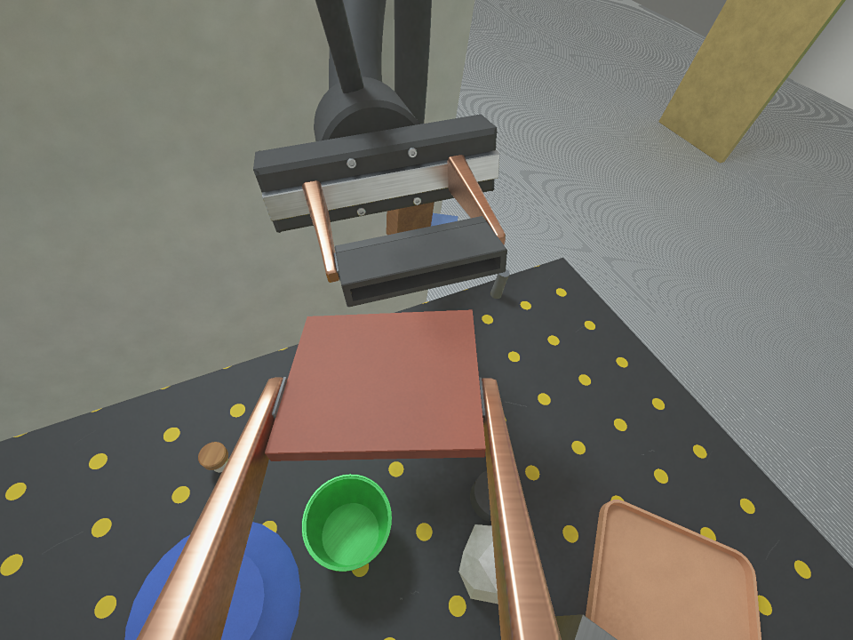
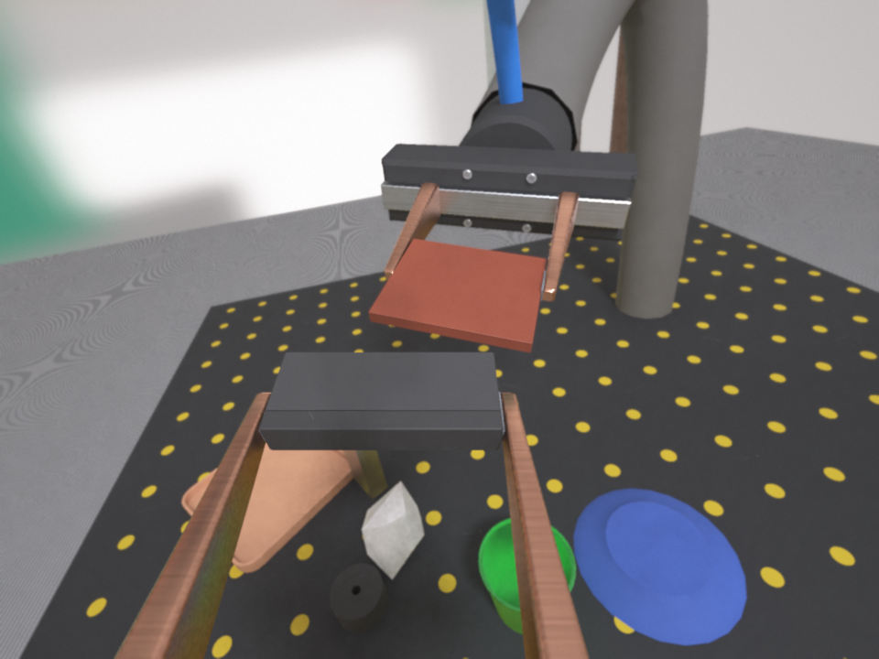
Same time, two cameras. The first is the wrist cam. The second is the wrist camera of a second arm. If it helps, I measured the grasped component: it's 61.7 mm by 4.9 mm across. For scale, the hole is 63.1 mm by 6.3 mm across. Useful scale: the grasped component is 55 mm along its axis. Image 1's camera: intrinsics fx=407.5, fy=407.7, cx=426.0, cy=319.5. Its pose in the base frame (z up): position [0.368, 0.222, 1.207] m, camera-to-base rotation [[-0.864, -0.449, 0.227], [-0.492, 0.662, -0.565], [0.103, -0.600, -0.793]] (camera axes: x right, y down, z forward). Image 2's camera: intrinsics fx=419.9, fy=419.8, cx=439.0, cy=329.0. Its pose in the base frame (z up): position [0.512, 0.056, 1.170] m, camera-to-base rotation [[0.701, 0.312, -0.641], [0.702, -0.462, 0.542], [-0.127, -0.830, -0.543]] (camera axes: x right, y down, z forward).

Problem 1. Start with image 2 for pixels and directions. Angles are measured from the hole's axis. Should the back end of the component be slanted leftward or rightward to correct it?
It should be slanted leftward.

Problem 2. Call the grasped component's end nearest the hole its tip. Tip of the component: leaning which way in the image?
Left

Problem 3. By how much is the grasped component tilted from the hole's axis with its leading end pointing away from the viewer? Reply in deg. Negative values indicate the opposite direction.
-0.4

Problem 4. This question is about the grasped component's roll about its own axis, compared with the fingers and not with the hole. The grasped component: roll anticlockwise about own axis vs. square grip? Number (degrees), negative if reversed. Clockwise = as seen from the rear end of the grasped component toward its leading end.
3.2
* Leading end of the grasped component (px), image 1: x=389, y=317
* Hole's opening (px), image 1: x=427, y=278
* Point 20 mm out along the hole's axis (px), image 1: x=441, y=309
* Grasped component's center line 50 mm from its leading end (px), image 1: x=376, y=439
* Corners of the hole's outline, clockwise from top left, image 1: x=349, y=289, x=500, y=256, x=500, y=268, x=353, y=301
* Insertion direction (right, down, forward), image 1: [-0.25, -0.66, 0.71]
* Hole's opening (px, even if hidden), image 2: x=390, y=363
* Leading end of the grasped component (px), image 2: x=447, y=332
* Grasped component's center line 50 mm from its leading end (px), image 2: x=475, y=258
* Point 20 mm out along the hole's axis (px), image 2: x=395, y=322
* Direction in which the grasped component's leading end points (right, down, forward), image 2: [-0.27, 0.66, -0.70]
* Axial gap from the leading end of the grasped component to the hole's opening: 16.4 mm
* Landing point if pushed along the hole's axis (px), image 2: x=447, y=365
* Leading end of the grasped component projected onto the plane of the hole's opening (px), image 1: x=382, y=291
